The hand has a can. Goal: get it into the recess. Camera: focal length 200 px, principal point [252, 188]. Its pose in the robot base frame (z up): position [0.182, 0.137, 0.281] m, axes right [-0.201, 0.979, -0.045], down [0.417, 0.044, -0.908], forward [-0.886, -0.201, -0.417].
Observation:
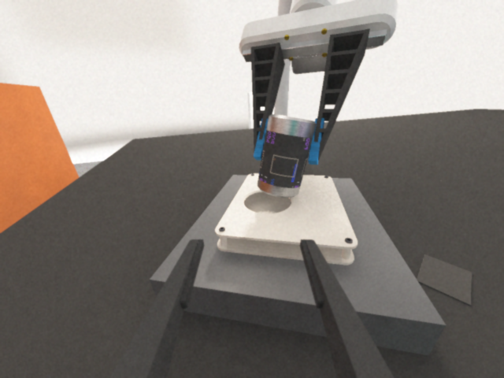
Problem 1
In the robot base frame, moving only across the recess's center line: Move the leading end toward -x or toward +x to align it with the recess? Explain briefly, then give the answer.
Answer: Move to the right ≈ -9.2 mm, along [-0.11, 0.99, 0.00]
Move further from the camera ≈ -9.5 mm, along [-0.99, -0.11, 0.00]
x: -9.2 × -0.11 + -9.5 × -0.99 = 10.4 mm
So: +x
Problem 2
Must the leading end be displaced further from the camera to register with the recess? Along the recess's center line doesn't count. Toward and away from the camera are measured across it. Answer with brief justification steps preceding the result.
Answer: Leading end at [277, 190], recess at [267, 200]
Gap along the axis ≈ 5.8 mm
Pushed straight in, it lands at [277, 195]
Its miss has a component of 4.7 px further from the camera
Scale that way ≈ 0.49 px/mm
Offset = 4.7 / 0.49 = 9.6 mm
So: No
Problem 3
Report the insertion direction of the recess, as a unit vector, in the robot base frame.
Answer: [0.00, 0.00, -1.00]
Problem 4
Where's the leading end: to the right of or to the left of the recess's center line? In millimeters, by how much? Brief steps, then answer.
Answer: Leading end at [277, 190], recess at [267, 200]
Gap along the axis ≈ 5.8 mm
Pushed straight in, it lands at [277, 195]
Its miss has a component of 9.9 px to the right
Scale that way ≈ 1.08 px/mm
Offset = 9.9 / 1.08 = 9.2 mm
So: Right, 9.2 mm
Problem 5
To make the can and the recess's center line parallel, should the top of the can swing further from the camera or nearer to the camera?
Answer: Nearer
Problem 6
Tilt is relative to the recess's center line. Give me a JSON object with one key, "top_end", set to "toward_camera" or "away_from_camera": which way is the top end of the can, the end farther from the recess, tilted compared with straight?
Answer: {"top_end": "away_from_camera"}
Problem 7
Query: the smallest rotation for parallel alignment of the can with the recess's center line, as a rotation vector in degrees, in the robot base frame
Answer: [10, 7, 0]
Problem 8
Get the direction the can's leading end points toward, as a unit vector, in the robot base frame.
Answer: [0.12, -0.18, -0.98]
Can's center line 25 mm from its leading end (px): [282, 164]
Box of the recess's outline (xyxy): [243, 190, 291, 212]
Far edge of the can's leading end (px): [276, 184]
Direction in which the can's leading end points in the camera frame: [-0.16, 0.93, 0.34]
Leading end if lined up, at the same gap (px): [267, 194]
